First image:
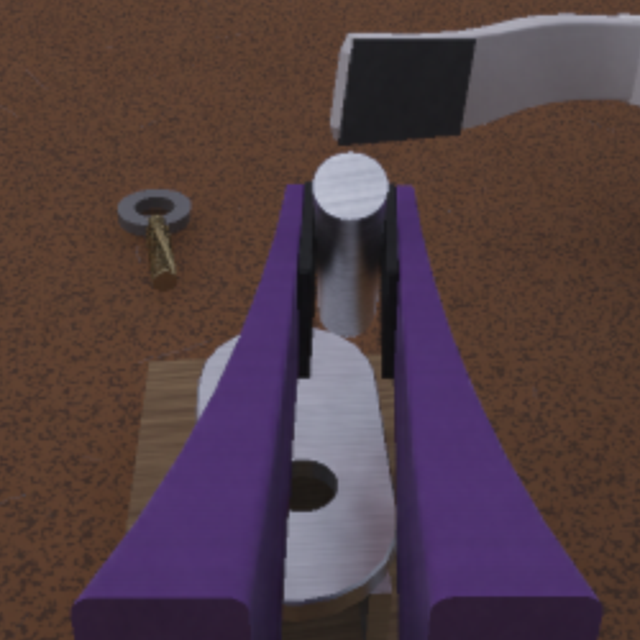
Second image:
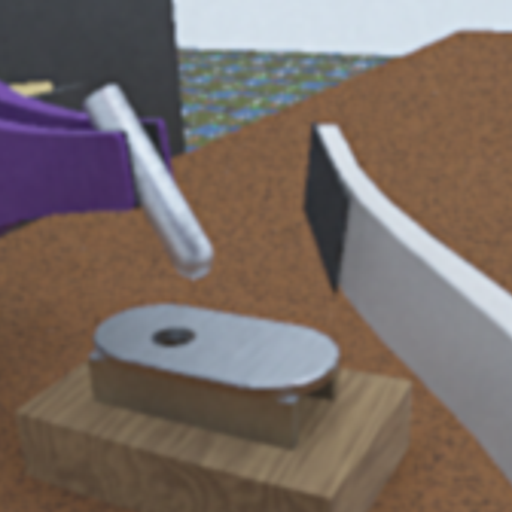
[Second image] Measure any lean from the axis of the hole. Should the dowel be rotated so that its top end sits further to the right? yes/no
yes
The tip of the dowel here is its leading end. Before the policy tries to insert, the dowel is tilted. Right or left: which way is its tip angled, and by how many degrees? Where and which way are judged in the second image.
Right, 26 degrees
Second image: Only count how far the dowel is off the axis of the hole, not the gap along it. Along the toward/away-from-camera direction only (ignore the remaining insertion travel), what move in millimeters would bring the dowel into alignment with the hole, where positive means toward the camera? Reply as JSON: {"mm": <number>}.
{"mm": -12.3}
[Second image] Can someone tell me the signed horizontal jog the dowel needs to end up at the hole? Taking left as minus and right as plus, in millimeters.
-7.4 mm
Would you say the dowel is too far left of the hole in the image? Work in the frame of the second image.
No
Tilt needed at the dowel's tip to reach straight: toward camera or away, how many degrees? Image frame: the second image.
Away, 24°
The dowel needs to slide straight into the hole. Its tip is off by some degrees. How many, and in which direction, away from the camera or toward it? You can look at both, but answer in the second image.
24 degrees, toward the camera.
